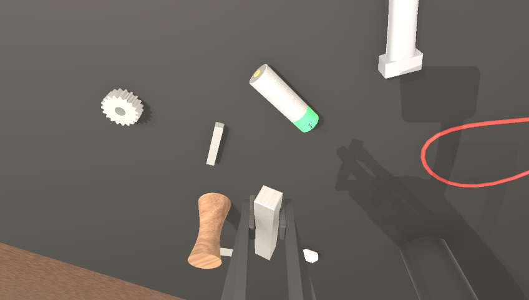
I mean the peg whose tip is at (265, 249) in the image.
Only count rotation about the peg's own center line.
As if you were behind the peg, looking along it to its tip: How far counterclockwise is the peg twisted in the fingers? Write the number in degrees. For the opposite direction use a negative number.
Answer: -25
